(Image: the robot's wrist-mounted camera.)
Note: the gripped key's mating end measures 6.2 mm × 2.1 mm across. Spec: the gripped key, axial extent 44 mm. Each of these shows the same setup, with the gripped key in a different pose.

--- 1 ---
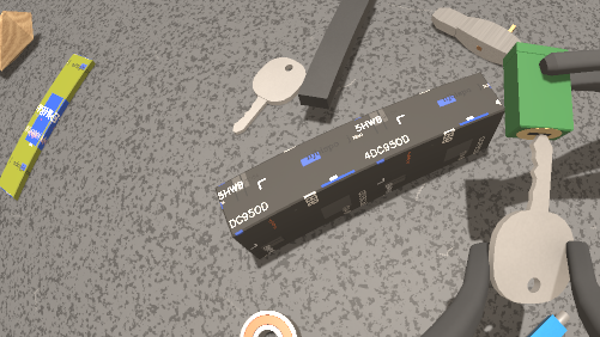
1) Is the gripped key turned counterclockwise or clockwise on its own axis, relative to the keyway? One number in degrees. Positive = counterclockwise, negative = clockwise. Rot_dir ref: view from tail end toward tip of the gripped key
-9

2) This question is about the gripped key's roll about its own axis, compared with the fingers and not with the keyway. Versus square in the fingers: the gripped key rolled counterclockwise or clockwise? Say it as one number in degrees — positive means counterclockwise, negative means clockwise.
-31

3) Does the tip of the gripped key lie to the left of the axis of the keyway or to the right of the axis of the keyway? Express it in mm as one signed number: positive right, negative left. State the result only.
0.6

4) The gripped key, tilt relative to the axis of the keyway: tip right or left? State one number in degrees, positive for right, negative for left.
6

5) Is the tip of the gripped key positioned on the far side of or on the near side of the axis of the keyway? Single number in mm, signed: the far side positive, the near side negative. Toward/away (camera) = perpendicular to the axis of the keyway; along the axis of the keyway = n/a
-1.4

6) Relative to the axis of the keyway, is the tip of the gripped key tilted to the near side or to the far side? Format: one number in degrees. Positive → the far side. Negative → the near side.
-3
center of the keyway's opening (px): [539, 134]

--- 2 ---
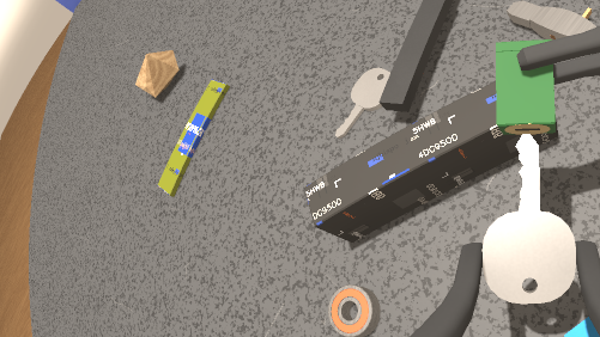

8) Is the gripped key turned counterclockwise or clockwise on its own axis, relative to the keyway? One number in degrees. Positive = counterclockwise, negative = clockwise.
-4

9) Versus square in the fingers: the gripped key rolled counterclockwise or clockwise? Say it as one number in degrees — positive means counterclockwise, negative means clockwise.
0

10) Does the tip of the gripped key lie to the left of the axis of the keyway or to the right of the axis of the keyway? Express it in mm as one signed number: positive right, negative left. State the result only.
-0.3

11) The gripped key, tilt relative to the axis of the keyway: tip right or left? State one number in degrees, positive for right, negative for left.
0

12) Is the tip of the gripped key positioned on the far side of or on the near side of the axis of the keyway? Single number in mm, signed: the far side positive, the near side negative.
-2.7

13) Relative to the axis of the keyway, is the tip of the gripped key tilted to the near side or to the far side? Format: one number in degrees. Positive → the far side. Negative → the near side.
-2
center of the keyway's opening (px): [527, 129]

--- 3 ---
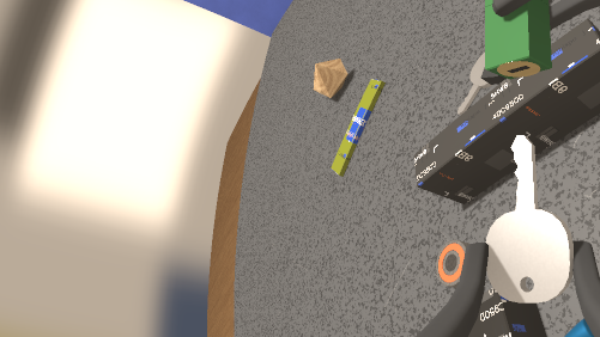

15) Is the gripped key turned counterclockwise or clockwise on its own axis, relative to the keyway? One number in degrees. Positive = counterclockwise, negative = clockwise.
-9

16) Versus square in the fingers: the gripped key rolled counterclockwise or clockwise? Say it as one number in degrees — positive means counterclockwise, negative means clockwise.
26

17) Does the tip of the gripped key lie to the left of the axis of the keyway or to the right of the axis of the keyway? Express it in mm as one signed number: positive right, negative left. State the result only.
0.4

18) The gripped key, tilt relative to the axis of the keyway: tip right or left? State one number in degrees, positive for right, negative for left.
-2

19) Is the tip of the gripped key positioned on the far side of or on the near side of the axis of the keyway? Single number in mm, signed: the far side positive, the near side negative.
-2.1

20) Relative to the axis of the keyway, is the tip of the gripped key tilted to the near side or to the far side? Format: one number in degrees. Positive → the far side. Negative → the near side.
3
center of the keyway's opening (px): [518, 69]
